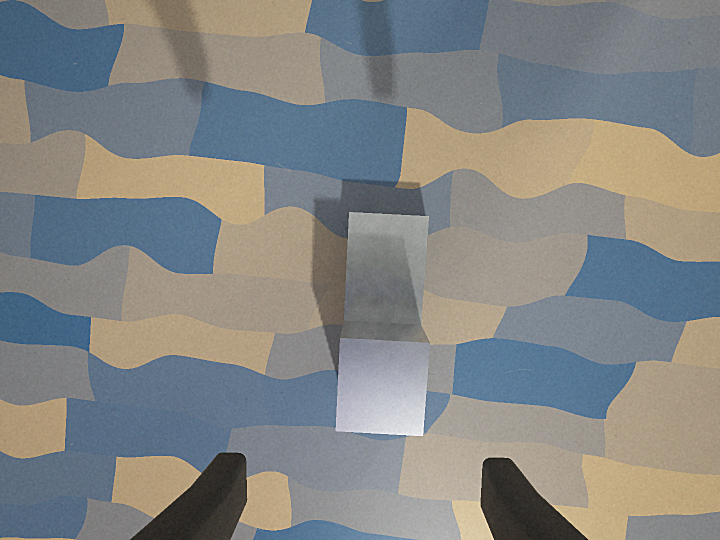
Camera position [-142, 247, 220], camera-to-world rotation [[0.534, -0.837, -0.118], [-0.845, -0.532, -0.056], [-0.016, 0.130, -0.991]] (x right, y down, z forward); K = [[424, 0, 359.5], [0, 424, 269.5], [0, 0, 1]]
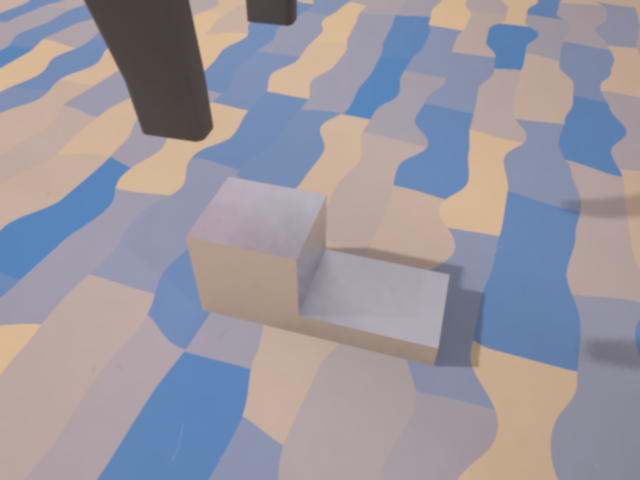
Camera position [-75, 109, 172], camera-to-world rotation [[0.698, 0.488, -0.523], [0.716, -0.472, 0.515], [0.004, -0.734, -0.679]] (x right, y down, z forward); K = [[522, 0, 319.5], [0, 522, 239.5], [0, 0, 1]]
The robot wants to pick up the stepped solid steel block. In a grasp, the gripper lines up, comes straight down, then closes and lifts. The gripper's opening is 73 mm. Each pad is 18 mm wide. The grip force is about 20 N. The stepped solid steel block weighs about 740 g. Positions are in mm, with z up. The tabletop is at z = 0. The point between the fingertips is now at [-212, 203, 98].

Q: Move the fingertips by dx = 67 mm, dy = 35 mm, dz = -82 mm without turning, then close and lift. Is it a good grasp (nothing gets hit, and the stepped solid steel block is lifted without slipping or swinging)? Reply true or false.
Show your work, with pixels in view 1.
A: Open fingertips: [301, 228] and [453, 229]
Their height above the table: 16 mm
Way in: clear.
Between the pads: nothing. They close 5 mm short of it.
Answer: false
